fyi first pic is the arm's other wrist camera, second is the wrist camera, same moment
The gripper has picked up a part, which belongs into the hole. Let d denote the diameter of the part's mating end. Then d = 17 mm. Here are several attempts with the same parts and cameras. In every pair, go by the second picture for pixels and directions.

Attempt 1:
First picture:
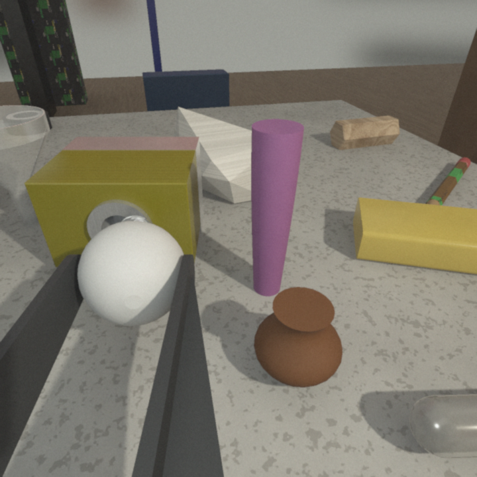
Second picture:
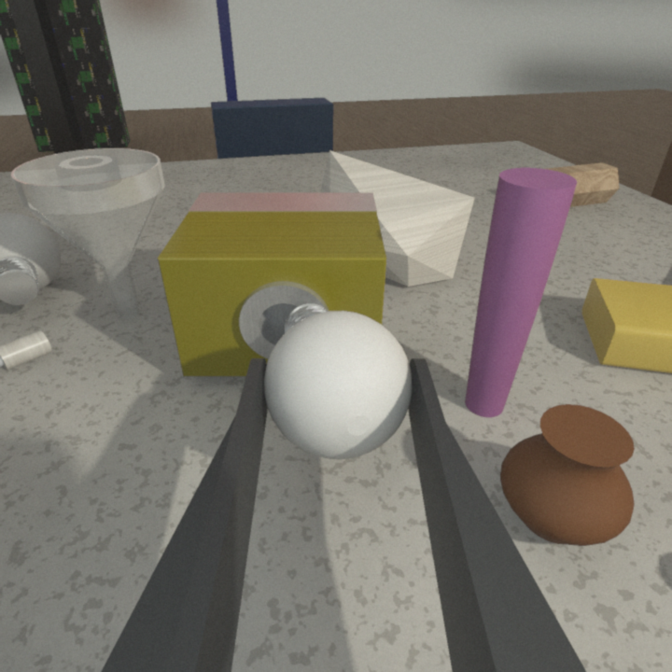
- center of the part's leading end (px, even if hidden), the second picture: (308, 325)
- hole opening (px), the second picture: (284, 325)
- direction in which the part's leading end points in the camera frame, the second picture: [-0.24, -0.42, 0.87]
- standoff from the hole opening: 2.3 mm

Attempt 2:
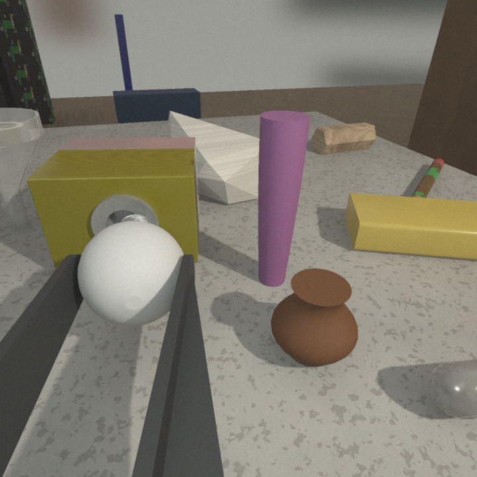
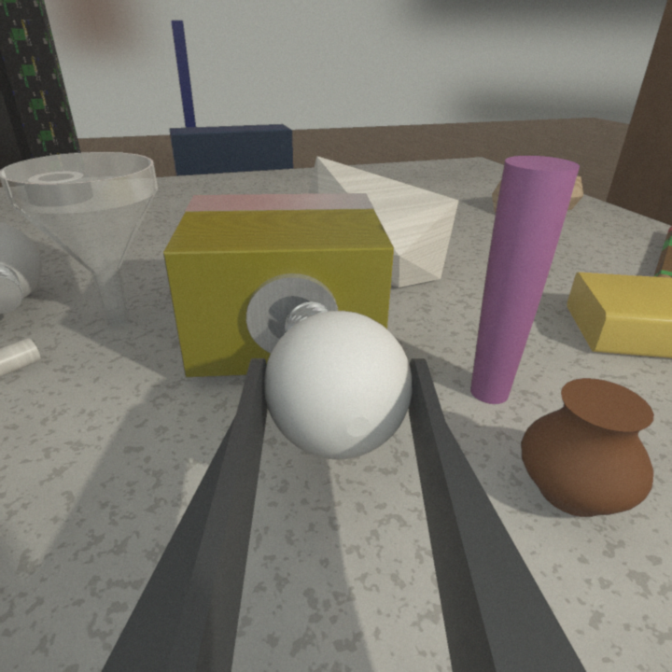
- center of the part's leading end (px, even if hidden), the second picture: (309, 324)
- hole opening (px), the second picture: (292, 319)
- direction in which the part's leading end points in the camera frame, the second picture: [-0.23, -0.44, 0.87]
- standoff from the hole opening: 2.7 mm

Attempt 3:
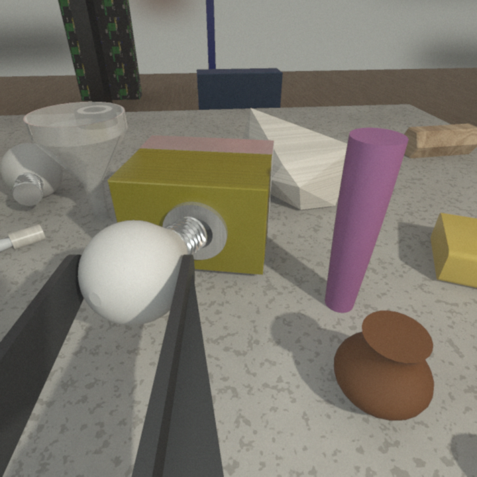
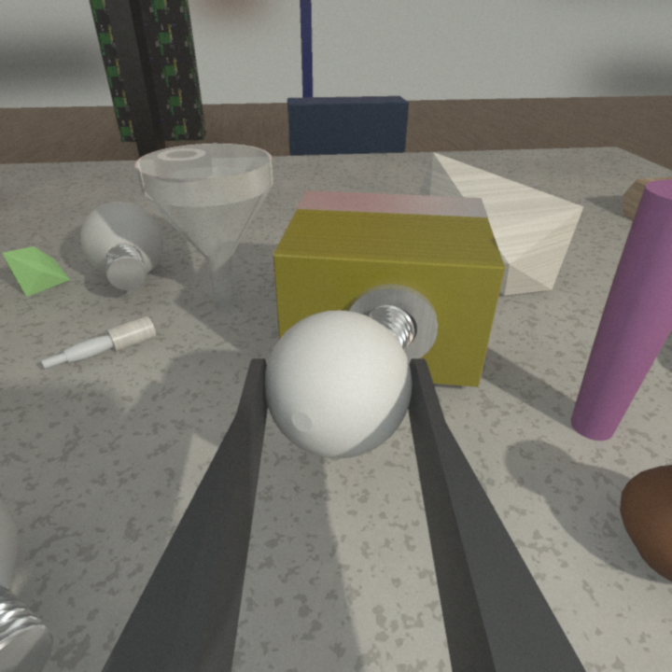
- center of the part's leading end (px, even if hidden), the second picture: (390, 328)
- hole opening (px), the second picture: (390, 329)
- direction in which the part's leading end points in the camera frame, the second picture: [0.45, -0.40, 0.80]
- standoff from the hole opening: 2.9 mm

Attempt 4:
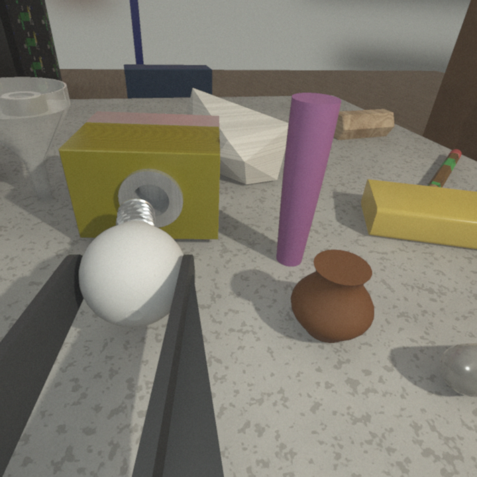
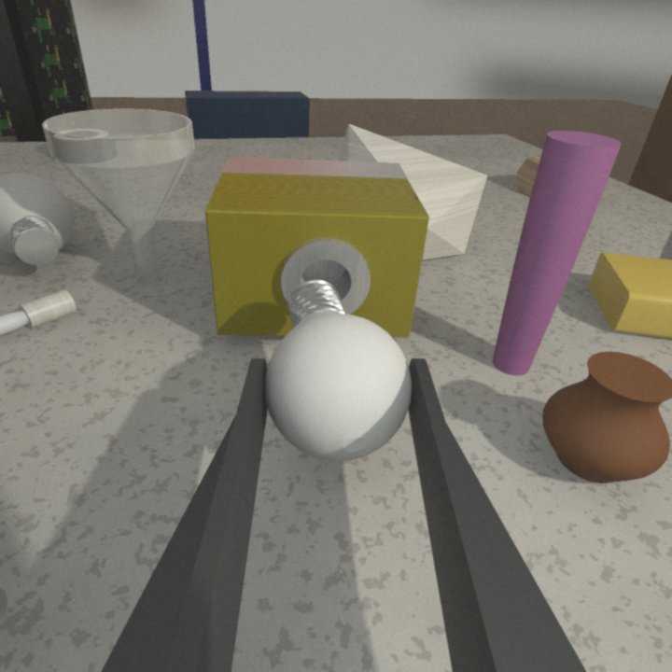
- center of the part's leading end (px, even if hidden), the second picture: (313, 299)
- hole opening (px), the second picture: (325, 283)
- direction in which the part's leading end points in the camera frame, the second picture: [-0.19, -0.65, 0.73]
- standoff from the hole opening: 12.6 mm

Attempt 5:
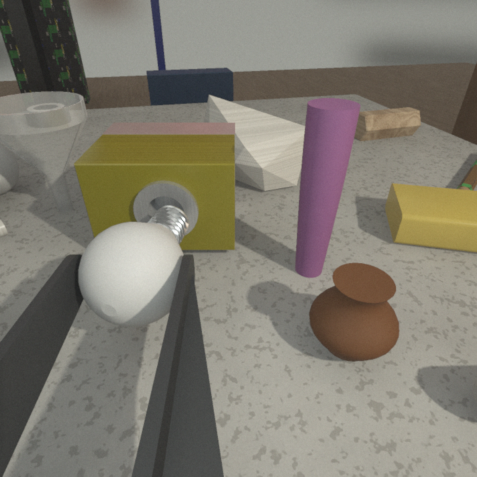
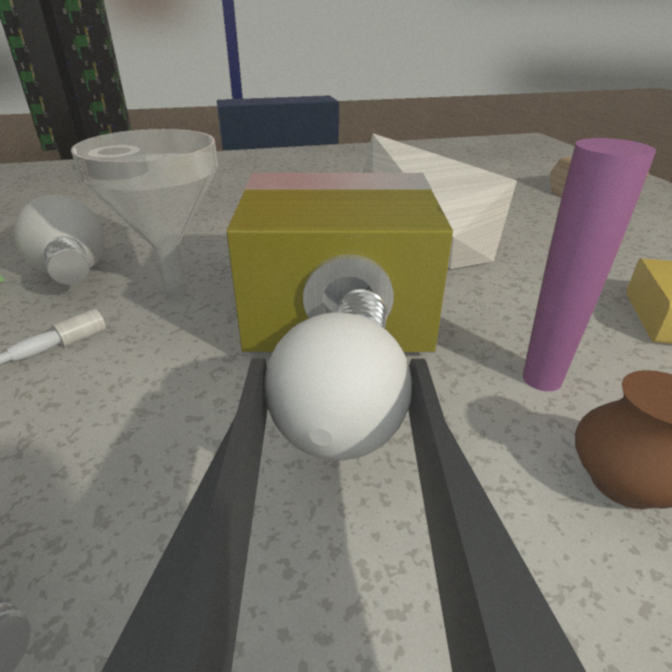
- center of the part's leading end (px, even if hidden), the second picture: (362, 310)
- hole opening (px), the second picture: (348, 299)
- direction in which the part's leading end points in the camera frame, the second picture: [0.22, -0.56, 0.80]
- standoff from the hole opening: 7.8 mm
